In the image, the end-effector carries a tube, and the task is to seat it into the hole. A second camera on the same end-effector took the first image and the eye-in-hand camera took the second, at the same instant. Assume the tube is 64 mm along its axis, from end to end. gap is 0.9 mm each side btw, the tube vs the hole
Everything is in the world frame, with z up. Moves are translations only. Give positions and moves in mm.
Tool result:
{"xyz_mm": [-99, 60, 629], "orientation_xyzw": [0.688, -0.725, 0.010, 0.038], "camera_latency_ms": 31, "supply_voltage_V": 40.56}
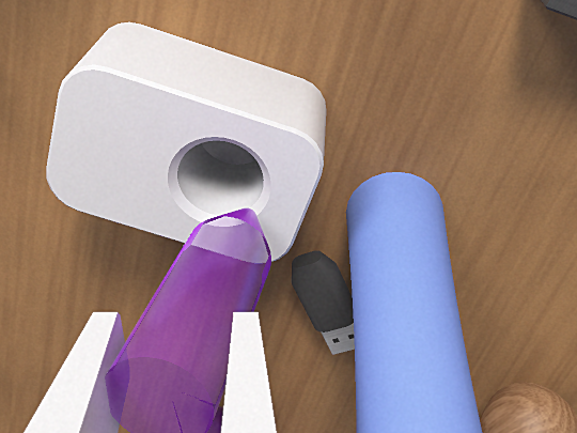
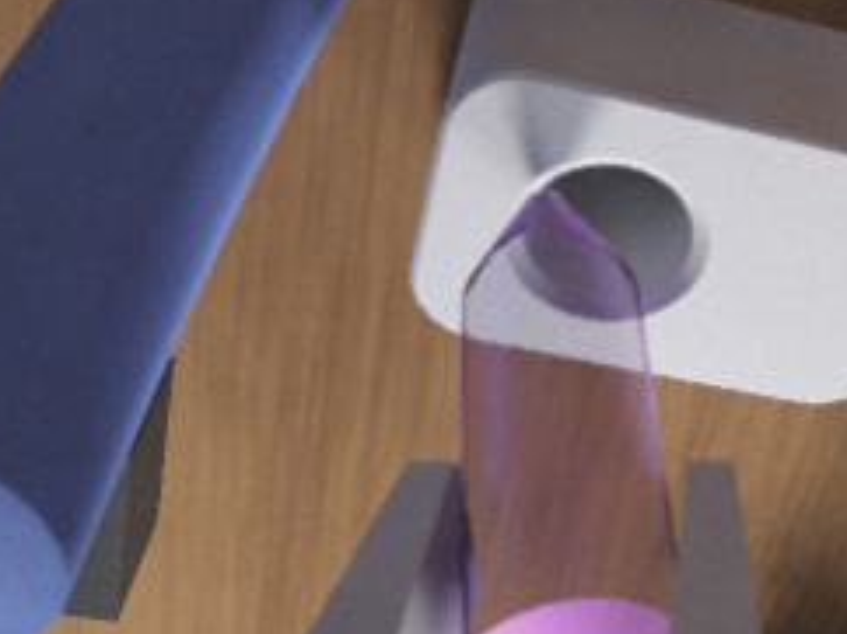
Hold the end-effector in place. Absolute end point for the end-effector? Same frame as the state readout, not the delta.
[-99, 60, 629]
